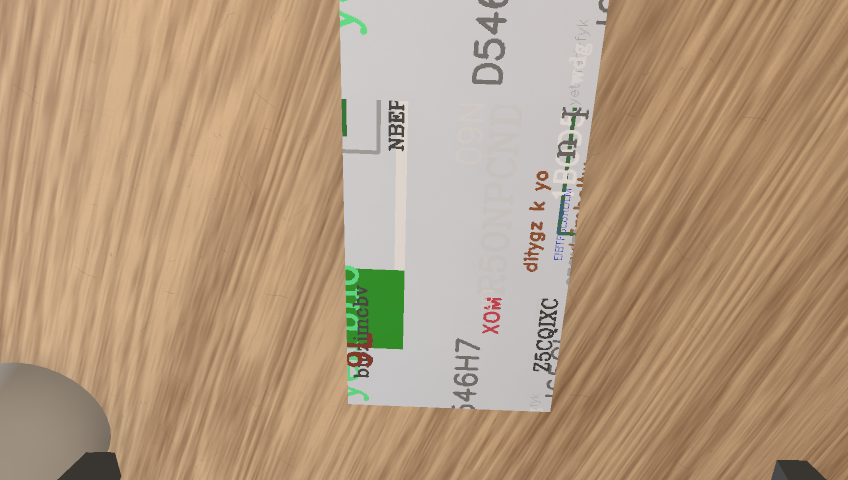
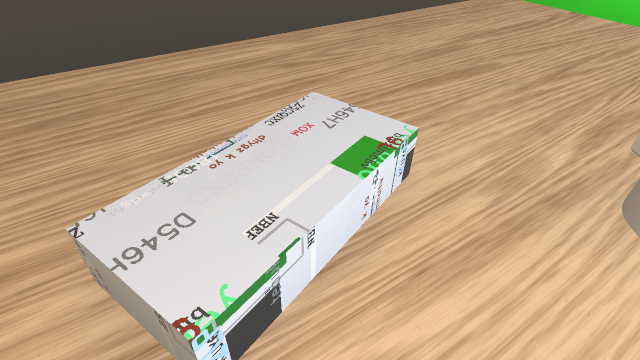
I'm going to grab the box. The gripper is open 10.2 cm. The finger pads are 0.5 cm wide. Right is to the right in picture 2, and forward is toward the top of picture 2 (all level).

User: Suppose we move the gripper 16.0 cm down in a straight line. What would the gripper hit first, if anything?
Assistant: Nothing
